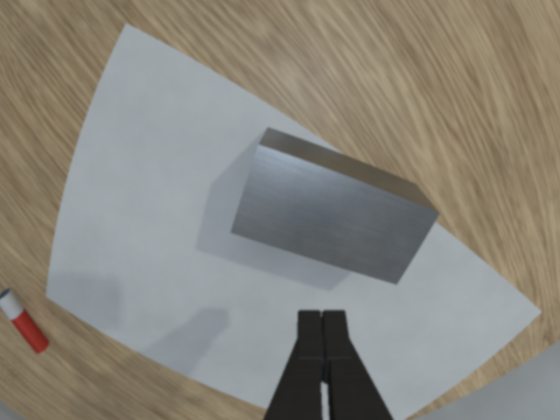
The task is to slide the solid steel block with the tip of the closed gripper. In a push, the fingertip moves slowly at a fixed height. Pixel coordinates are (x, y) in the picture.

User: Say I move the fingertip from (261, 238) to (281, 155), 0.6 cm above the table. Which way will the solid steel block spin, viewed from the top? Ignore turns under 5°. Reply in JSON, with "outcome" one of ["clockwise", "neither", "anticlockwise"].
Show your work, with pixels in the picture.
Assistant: In the picture, it goes mostly up.
The center of mass is at (333, 205). Projected to the push's height, it's at (331, 195).
The push's line passes left of the center of mass.
Pushing up, left of the center of mass, turns it clockwise.
Answer: {"outcome": "clockwise"}
